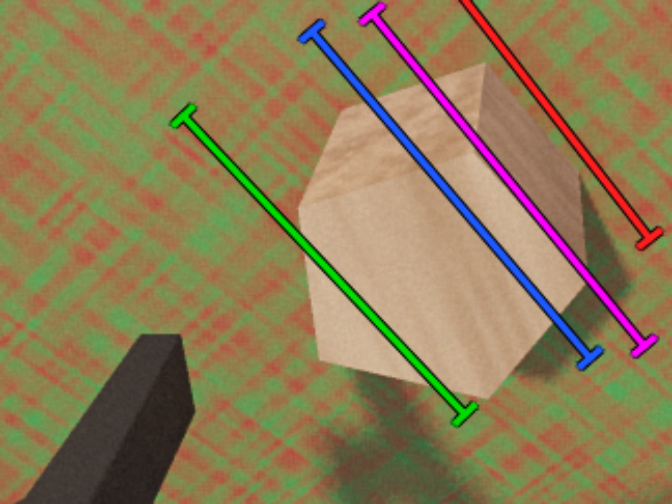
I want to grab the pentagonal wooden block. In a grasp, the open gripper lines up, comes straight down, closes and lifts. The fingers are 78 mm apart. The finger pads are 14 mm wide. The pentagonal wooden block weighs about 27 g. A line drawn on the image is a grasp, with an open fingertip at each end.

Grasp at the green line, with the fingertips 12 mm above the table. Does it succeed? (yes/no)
no
